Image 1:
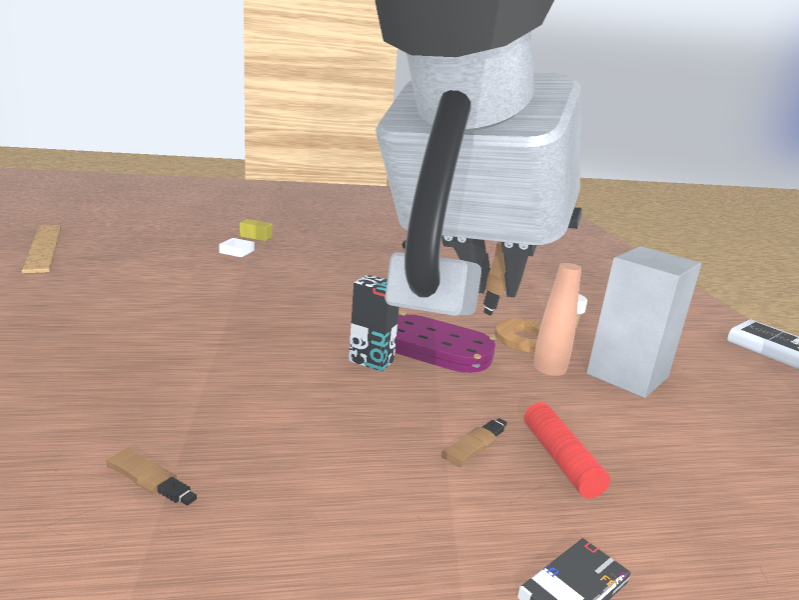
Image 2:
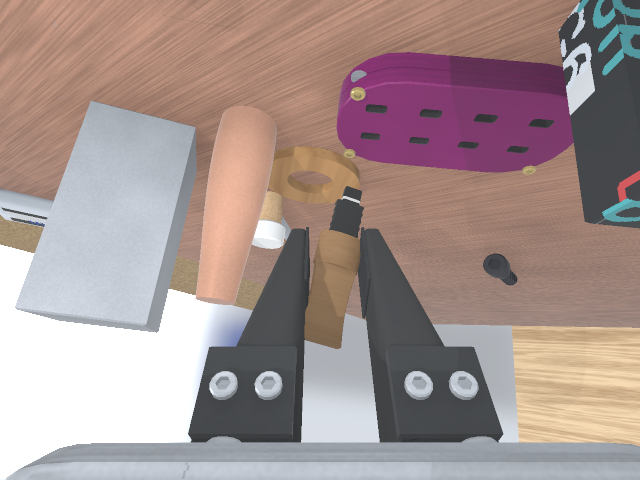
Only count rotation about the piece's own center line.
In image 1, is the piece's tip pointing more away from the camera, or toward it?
Away

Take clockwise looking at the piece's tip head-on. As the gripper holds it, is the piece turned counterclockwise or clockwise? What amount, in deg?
14 deg counterclockwise

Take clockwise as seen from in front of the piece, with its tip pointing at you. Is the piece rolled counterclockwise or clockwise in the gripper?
Counterclockwise

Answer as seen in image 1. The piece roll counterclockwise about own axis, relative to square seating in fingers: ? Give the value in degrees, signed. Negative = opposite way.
-14

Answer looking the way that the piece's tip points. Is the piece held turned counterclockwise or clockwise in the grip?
Clockwise
